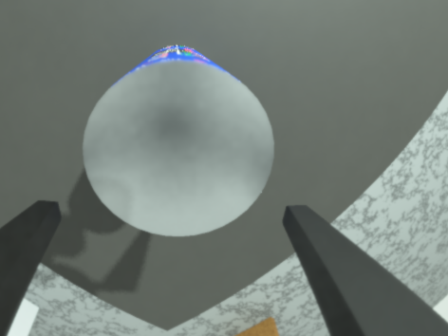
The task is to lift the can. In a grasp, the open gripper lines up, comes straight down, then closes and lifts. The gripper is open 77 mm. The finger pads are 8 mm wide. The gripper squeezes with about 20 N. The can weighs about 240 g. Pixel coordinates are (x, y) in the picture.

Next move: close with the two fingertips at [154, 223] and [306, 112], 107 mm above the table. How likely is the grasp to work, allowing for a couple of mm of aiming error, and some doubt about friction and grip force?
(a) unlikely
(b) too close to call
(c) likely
a
